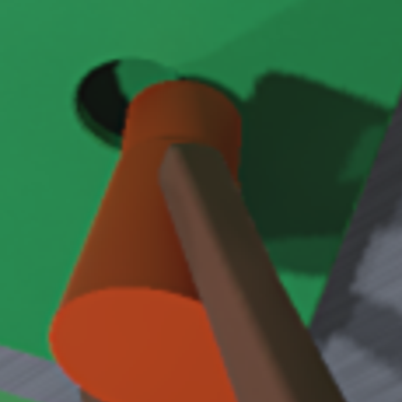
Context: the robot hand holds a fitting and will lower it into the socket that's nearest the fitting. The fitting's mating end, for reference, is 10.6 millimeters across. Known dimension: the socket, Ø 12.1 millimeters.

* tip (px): (184, 117)
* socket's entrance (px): (137, 109)
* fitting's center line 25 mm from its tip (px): (158, 318)
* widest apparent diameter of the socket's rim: 128 px
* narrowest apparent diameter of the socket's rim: 94 px
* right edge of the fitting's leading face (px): (238, 127)
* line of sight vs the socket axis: 39 degrees
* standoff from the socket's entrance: 0.7 mm
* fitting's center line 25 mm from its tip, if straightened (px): (158, 299)
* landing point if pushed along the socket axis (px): (185, 113)

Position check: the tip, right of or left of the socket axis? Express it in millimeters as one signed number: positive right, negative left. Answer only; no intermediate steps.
4.4

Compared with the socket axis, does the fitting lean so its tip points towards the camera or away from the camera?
towards

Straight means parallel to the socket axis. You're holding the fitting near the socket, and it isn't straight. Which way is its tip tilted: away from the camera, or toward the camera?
toward
